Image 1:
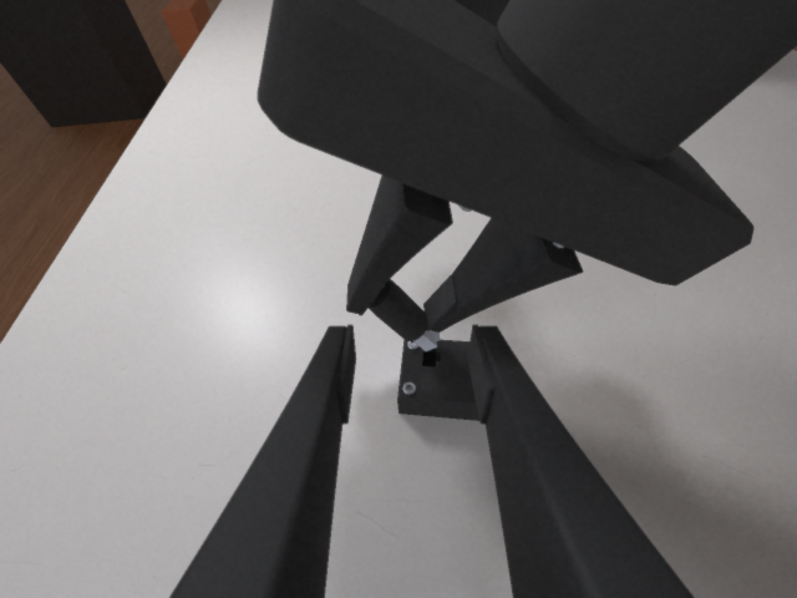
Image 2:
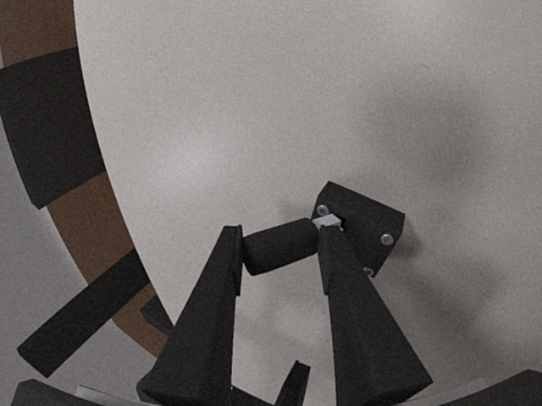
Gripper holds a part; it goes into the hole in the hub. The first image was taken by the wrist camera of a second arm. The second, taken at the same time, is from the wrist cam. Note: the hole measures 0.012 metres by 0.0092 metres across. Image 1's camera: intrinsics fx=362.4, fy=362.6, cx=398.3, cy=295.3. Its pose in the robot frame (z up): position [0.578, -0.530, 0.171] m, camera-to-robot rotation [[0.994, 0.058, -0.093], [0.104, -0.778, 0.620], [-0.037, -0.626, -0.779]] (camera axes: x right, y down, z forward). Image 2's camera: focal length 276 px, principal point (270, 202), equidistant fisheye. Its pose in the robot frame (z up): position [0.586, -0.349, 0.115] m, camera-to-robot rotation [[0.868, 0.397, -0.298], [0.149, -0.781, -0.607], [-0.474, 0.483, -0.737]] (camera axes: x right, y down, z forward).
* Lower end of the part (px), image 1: (430, 340)
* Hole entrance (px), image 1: (429, 356)
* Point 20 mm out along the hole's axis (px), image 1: (430, 335)
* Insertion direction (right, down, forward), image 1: [0.04, 0.63, 0.78]
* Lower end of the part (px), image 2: (334, 227)
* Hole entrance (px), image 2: (336, 225)
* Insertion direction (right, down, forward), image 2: [0.47, -0.48, 0.74]
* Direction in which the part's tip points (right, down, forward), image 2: [0.87, -0.22, 0.45]
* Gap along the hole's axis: 0.0082 m
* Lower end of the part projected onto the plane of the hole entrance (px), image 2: (339, 218)
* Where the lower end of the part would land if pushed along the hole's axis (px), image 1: (430, 348)

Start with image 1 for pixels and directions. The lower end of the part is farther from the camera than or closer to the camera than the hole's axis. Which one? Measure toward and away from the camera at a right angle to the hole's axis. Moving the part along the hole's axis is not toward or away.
Farther

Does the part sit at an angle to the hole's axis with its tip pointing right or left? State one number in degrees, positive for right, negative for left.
32

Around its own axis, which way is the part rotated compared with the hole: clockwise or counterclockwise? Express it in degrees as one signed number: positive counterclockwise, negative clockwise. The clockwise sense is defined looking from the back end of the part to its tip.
9

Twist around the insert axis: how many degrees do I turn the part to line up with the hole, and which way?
9°, clockwise

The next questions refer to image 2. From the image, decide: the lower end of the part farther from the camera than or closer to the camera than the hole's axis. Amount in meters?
Closer, 0.0048 m
